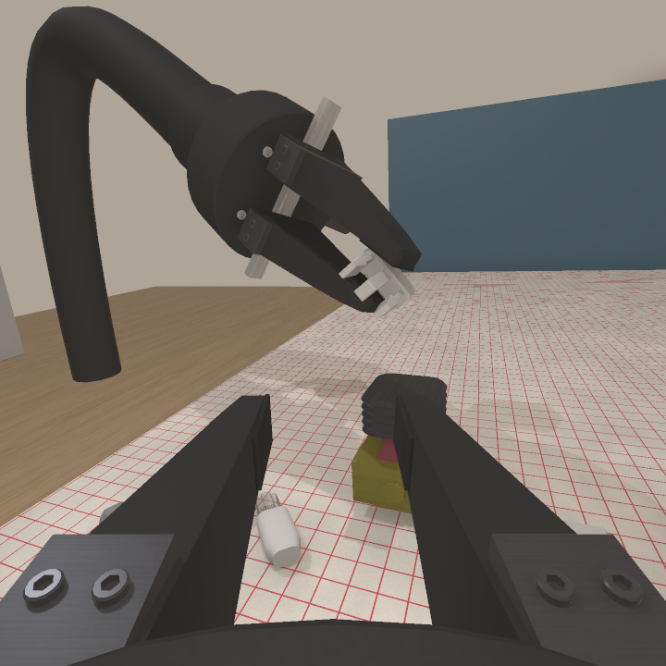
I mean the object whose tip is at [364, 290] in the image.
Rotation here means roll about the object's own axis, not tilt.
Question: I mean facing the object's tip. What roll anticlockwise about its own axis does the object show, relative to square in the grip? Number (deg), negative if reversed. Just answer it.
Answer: -17.8
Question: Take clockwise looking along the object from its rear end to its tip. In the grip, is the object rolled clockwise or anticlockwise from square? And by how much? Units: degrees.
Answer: 17.8° anticlockwise
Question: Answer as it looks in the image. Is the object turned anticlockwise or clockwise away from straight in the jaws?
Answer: Clockwise
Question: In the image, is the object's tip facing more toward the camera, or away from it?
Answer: Toward
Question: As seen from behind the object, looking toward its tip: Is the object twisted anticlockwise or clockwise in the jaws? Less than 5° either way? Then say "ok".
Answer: Anticlockwise
